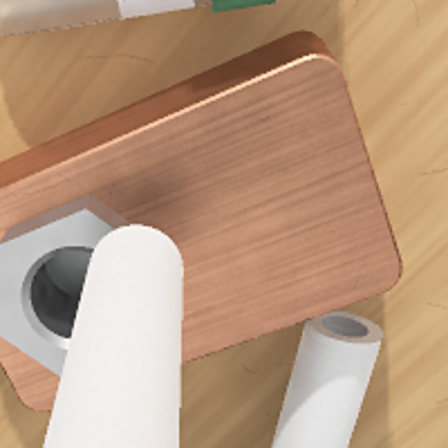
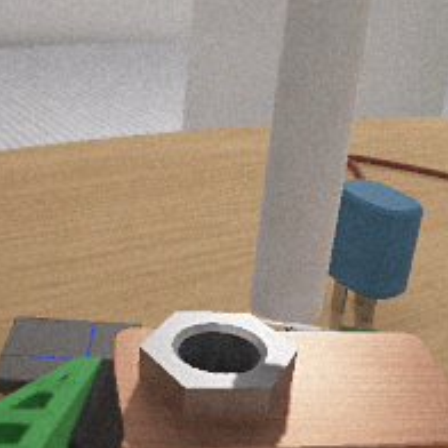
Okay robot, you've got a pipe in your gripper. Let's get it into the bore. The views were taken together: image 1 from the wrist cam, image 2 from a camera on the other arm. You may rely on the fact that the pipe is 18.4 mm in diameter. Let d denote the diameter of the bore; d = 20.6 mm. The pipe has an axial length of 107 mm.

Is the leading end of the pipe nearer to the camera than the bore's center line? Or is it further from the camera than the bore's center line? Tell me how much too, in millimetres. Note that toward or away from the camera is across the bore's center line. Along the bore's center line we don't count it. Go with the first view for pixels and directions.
Nearer, 13.0 mm
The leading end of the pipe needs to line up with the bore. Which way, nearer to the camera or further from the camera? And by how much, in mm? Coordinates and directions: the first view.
Further, 13.0 mm
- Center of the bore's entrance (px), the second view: (220, 347)
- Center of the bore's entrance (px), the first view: (76, 299)
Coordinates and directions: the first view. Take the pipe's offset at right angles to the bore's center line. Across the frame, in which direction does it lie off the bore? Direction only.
right
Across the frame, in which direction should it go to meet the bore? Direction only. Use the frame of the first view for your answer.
left
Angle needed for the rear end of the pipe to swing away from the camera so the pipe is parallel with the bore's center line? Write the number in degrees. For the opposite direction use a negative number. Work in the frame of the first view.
0
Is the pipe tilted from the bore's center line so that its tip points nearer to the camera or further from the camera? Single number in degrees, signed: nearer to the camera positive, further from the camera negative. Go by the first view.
0
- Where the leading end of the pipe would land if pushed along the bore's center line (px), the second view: (280, 338)
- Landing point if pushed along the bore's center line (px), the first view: (138, 252)
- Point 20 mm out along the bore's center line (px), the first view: (66, 340)
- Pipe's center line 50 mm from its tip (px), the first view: (119, 391)
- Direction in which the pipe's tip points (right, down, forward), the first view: [0.11, -0.51, 0.86]
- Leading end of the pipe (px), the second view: (285, 305)
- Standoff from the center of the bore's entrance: 9.8 mm
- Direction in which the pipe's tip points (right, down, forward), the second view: [-0.12, 0.88, 0.46]
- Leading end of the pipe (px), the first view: (136, 270)
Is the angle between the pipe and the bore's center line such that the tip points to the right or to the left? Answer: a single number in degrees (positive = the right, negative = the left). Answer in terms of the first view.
0
